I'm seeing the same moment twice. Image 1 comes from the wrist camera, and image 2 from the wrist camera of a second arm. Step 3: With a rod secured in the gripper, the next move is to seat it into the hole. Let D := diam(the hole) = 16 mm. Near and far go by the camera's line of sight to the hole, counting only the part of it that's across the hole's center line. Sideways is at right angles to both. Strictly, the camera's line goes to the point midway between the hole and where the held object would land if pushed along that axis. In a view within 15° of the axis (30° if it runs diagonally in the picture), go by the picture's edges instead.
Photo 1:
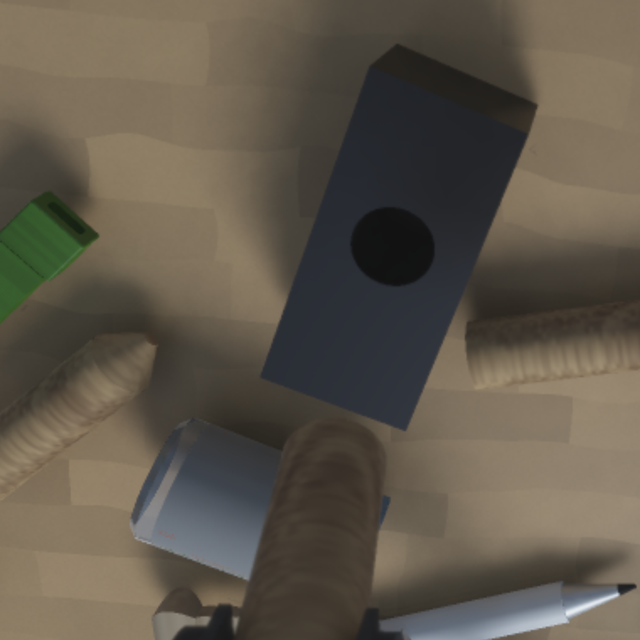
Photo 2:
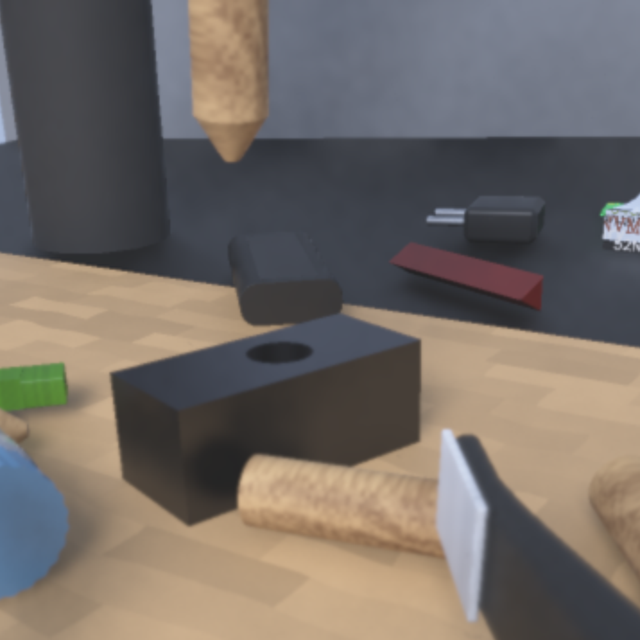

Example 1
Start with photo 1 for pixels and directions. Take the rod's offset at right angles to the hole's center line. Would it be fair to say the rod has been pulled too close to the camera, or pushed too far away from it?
pushed

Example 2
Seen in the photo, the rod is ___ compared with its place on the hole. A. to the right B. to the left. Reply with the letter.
A

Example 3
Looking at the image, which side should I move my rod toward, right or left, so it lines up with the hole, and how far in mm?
Left, 6.4 mm

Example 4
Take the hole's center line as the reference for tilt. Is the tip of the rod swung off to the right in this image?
No.

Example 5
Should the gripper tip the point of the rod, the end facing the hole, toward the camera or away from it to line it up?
Away from it
